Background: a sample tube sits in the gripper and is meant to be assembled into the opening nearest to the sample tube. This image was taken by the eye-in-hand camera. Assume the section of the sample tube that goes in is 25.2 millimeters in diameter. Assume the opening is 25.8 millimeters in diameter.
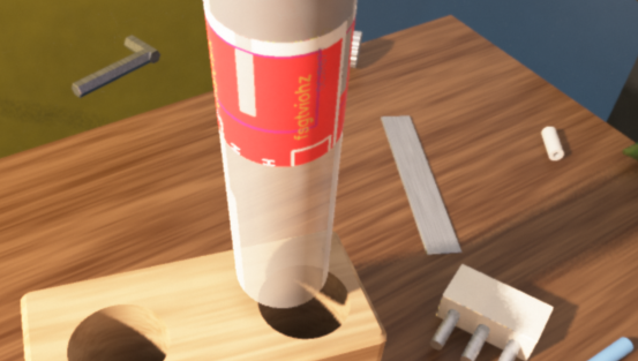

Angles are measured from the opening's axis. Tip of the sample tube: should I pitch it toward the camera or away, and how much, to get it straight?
Toward, 10°
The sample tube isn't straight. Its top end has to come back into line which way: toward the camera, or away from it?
away
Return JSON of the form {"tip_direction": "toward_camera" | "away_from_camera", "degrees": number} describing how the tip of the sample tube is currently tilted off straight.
{"tip_direction": "away_from_camera", "degrees": 10}
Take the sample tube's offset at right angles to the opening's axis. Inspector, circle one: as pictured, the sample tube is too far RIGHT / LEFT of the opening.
Left
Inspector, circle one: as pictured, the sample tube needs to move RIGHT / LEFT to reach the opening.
Right
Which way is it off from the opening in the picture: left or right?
Left
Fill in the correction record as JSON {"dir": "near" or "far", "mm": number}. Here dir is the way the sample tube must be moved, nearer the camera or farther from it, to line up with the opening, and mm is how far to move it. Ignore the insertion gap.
{"dir": "near", "mm": 6.0}
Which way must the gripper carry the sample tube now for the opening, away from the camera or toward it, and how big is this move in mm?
Toward the camera, 6.0 mm.
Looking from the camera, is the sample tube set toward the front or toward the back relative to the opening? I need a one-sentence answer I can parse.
It is set toward the back.
